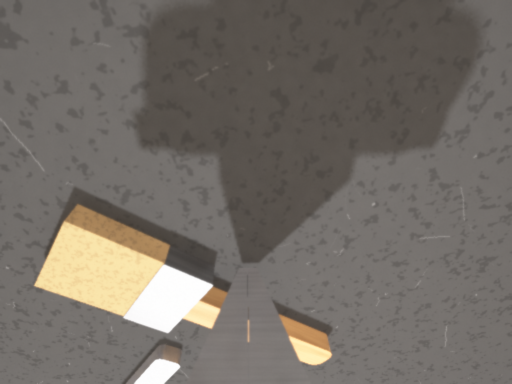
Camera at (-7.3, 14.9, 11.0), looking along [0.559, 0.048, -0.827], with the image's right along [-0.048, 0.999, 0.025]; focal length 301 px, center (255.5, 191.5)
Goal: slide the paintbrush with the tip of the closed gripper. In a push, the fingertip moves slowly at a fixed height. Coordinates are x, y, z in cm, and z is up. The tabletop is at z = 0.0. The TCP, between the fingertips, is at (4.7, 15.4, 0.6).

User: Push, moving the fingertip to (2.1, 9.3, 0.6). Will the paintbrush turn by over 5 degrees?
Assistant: No.

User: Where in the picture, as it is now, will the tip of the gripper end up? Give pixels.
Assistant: (115, 231)

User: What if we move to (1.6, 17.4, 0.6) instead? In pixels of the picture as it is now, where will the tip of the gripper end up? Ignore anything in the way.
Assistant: (295, 226)
